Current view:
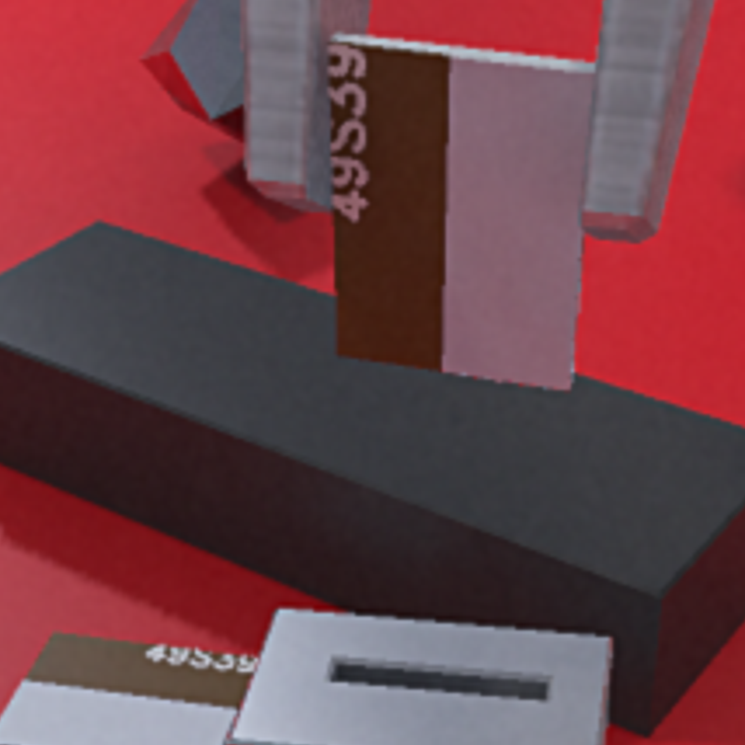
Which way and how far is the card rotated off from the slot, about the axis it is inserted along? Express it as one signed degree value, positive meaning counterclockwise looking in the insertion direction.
-5°

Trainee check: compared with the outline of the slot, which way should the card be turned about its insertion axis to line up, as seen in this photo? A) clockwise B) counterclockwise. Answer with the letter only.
B

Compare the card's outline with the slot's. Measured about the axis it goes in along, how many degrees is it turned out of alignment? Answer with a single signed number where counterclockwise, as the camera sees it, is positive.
-5 degrees

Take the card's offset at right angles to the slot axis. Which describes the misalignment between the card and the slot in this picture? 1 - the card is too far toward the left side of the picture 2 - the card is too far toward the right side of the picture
2

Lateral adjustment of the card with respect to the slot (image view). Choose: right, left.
Left

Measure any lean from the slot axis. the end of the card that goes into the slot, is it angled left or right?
left

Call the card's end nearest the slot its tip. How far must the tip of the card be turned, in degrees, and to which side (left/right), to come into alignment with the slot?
2 degrees, right

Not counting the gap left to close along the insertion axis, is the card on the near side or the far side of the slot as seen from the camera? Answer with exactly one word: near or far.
far
